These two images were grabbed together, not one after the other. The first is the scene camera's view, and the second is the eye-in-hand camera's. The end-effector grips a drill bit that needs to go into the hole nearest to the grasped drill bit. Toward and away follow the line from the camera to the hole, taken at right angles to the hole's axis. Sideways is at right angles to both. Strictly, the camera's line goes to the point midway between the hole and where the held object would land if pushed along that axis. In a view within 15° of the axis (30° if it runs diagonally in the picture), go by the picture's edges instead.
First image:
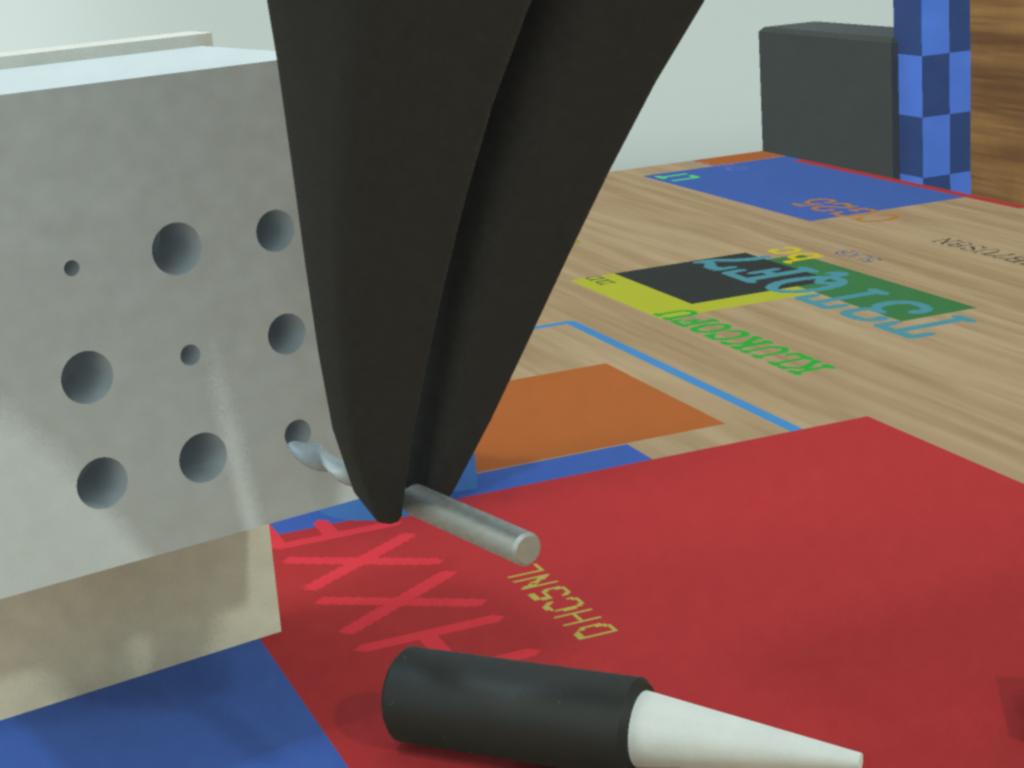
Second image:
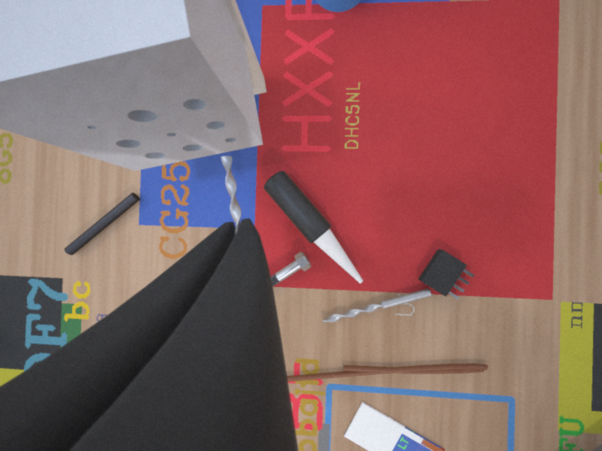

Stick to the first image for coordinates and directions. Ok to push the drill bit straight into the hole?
No. Shift the drill bit 1.9 mm toward the top of the picture and 2.4 mm further from the camera. Then slide it straight in.
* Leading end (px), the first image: (299, 448)
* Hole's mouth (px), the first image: (297, 433)
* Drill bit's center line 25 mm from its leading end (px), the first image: (378, 483)
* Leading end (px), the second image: (226, 156)
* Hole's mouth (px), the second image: (230, 140)
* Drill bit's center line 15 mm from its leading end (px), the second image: (232, 191)
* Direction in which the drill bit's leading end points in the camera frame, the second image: [-0.18, -0.98, 0.03]
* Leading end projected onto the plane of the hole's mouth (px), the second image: (223, 141)
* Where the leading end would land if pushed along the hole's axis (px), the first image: (280, 439)
